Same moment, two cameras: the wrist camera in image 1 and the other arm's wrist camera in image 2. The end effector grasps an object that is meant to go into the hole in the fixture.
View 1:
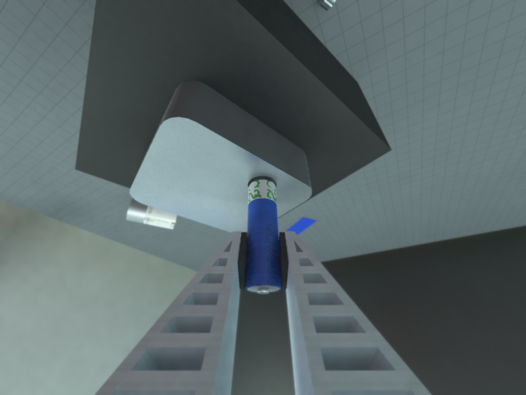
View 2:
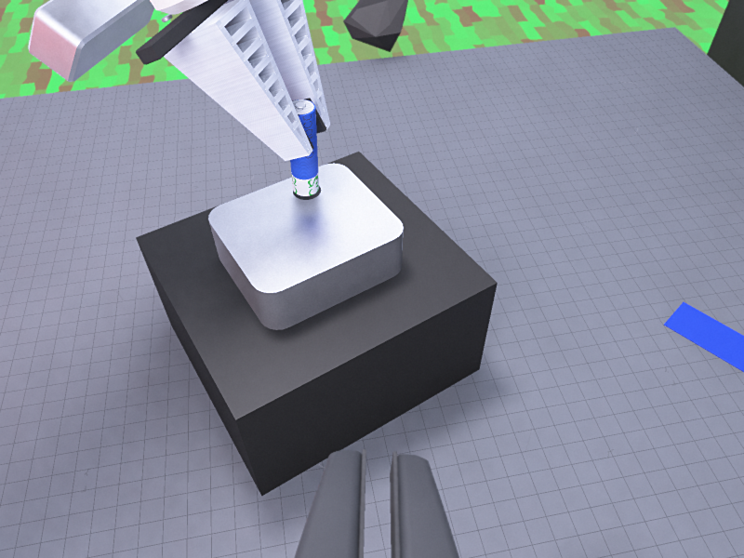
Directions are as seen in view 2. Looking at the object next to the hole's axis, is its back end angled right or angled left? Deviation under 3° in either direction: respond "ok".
ok
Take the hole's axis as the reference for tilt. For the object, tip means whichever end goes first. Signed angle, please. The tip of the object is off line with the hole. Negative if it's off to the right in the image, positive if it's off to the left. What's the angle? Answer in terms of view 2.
2°
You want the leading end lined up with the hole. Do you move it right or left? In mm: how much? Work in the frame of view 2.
right, 0.4 mm
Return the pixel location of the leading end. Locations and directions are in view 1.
[262, 187]
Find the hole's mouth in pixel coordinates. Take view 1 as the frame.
[262, 185]
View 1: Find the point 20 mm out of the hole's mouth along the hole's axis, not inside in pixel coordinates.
[262, 218]
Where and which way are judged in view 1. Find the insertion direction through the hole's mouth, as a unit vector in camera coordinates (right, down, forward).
[0.00, -0.81, 0.58]
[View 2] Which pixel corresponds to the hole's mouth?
[306, 190]
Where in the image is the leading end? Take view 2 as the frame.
[305, 188]
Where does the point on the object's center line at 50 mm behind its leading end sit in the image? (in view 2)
[300, 106]
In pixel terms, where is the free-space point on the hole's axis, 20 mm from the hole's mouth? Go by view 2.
[303, 160]
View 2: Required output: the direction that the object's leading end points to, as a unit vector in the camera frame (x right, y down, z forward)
[-0.03, 0.67, 0.74]
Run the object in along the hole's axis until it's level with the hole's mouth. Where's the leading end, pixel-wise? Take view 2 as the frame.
[306, 190]
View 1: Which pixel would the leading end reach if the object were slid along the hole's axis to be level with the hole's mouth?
[262, 185]
